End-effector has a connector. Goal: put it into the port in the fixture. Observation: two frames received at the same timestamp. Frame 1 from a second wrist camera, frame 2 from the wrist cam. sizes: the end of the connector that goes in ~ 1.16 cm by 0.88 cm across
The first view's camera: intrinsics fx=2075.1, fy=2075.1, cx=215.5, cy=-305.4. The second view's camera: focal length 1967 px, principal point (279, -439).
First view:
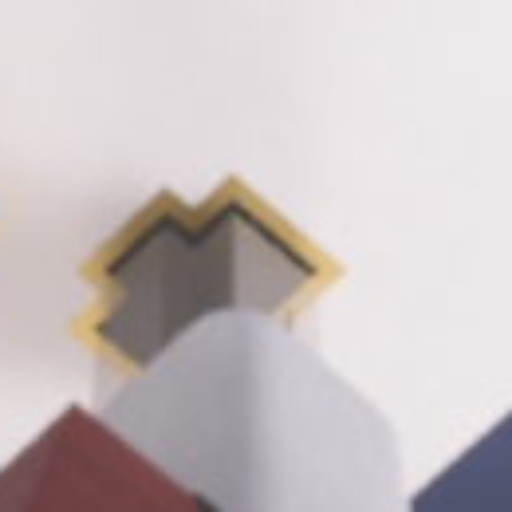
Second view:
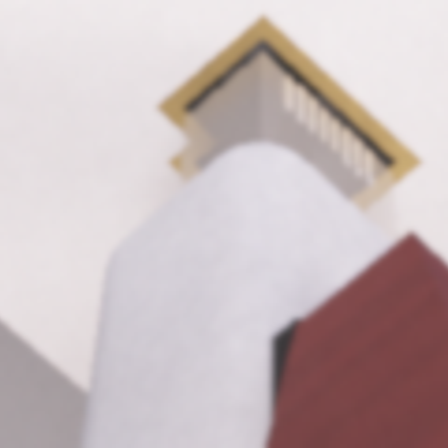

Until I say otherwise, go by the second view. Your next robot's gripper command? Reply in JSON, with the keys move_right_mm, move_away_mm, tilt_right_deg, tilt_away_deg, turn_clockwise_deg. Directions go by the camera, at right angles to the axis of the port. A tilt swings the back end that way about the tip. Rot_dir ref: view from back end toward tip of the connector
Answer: {"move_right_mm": 0.1, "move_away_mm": 0.0, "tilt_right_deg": 0, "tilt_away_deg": 0, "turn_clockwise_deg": 0}
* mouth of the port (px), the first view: (205, 299)
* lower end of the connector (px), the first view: (205, 308)
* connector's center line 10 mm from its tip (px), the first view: (205, 413)
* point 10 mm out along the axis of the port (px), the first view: (204, 403)
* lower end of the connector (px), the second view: (289, 143)
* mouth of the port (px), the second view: (289, 134)
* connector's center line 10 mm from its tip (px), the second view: (289, 242)
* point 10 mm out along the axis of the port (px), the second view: (290, 232)
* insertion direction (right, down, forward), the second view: [0.00, -0.28, 0.96]
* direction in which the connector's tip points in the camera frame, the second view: [0.00, -0.28, 0.96]
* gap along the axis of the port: 1.0 mm
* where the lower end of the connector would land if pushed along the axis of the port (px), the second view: (288, 134)
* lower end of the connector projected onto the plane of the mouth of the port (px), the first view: (206, 299)
